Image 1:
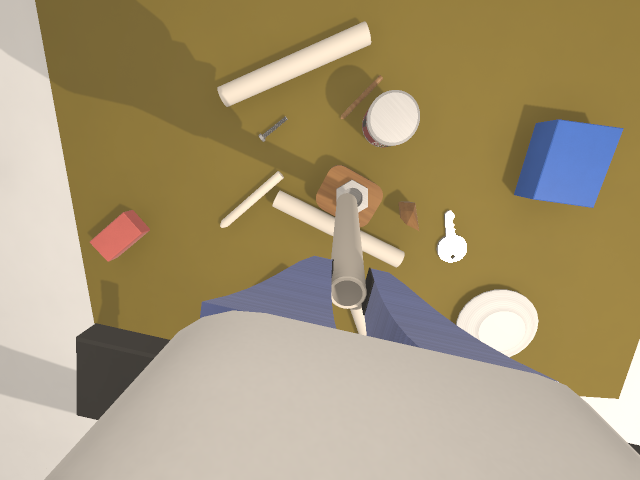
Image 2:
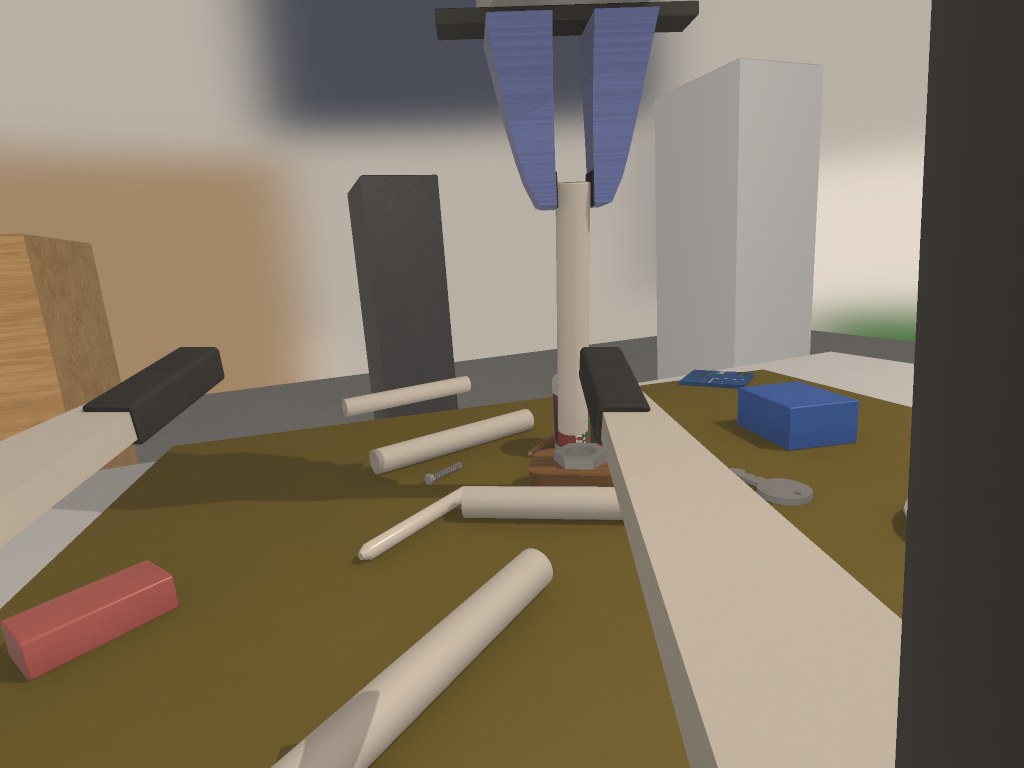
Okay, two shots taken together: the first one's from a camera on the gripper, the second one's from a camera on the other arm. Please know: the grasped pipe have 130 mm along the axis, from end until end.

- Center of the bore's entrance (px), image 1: (352, 198)
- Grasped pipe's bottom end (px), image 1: (346, 203)
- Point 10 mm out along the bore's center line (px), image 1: (352, 199)
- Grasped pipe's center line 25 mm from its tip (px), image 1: (346, 213)
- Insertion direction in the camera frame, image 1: [0.06, -0.26, 0.96]
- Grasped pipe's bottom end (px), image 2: (573, 428)
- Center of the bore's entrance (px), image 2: (580, 450)
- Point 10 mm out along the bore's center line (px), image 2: (580, 434)
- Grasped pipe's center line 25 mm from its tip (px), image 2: (573, 387)
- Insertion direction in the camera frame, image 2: [0.06, 0.98, 0.21]
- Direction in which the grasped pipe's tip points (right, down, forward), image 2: [0.04, 0.93, 0.36]
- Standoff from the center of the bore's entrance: 14 mm
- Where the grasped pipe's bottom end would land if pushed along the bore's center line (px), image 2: (574, 453)
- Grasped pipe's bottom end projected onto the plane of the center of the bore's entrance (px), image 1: (346, 200)
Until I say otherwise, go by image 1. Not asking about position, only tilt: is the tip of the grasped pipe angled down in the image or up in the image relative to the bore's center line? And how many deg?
9° up
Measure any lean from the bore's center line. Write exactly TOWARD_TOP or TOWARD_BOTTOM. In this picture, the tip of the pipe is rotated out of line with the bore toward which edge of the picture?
TOWARD_TOP
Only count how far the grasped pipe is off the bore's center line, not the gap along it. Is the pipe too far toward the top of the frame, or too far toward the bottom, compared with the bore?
Too far toward the bottom
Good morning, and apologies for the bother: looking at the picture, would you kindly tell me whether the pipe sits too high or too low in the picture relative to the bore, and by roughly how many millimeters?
Too low, by 2 mm
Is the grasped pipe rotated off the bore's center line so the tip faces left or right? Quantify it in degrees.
1° right
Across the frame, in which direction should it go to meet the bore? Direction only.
right
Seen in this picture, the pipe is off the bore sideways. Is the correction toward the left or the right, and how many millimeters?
Toward the right, 5 mm
